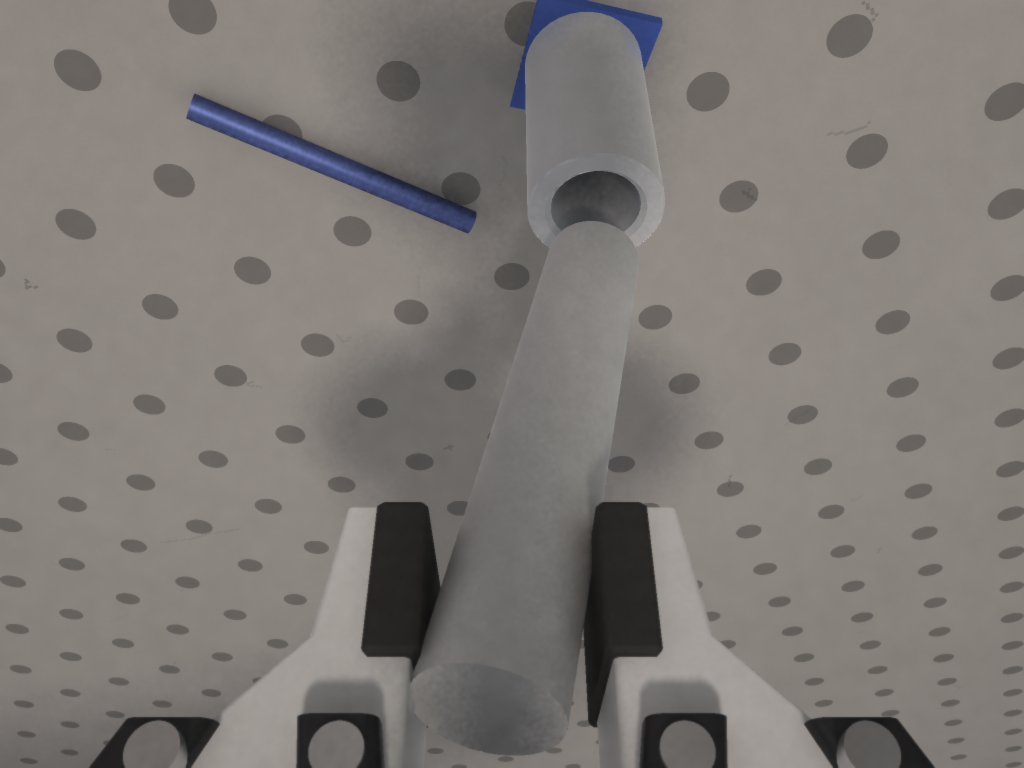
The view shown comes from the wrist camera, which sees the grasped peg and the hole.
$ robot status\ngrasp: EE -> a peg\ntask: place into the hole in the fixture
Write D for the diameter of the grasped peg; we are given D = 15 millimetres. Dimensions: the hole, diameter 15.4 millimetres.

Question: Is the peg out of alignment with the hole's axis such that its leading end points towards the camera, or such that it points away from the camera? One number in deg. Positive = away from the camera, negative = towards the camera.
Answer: 14.9
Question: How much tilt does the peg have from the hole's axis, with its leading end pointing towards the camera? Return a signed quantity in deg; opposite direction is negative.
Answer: -14.9
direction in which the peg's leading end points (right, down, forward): [0.19, -0.62, 0.76]
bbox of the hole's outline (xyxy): [551, 175, 641, 244]
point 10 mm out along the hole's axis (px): (599, 252)
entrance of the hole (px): (595, 211)
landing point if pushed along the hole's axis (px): (589, 220)
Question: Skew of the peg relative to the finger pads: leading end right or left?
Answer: right
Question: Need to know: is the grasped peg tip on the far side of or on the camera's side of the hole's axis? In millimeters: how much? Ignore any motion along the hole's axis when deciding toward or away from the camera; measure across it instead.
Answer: far side, 2.0 mm
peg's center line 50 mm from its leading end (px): (543, 473)
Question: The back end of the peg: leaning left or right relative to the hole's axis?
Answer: left
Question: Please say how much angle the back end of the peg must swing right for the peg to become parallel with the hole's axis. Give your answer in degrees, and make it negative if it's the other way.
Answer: 9.1
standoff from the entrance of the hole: 10.0 mm
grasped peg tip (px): (593, 261)
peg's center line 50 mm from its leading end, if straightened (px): (615, 535)
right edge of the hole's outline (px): (641, 206)
